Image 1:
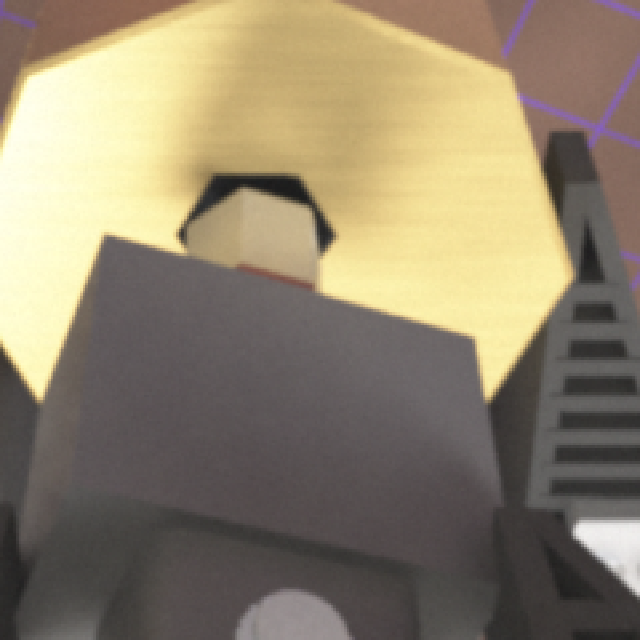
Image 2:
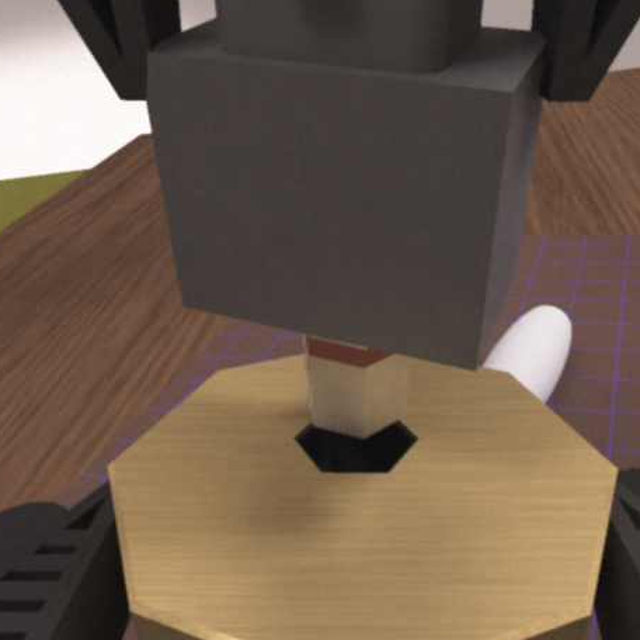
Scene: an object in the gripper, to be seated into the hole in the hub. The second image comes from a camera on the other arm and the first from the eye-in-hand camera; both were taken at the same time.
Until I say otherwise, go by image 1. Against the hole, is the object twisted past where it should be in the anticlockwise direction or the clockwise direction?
clockwise
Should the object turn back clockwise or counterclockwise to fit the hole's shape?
counterclockwise
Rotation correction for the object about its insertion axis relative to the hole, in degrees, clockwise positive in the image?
-20
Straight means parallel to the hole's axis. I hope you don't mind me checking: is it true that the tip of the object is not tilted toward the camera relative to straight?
No
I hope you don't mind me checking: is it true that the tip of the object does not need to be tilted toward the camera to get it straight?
Yes
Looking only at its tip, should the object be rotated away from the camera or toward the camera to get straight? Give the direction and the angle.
Away from the camera, 7°
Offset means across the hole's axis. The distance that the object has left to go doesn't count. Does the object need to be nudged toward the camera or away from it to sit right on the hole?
Away from it
